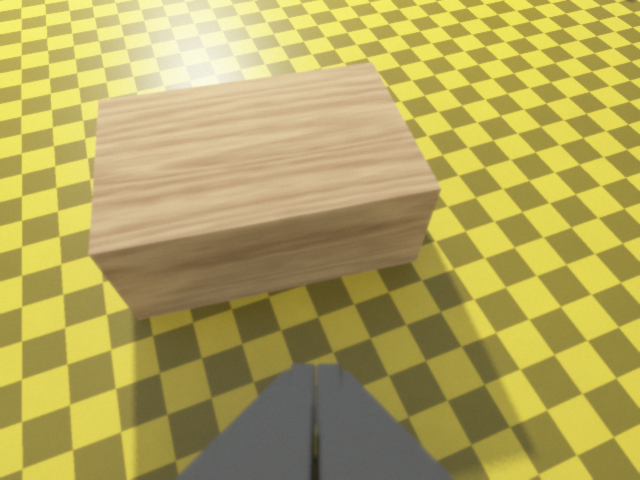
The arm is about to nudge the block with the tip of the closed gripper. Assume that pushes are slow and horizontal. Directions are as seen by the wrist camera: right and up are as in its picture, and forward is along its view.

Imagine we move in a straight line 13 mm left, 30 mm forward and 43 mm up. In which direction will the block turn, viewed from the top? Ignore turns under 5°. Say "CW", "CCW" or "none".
none

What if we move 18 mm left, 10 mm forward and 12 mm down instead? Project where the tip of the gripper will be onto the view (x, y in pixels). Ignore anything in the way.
[244, 427]
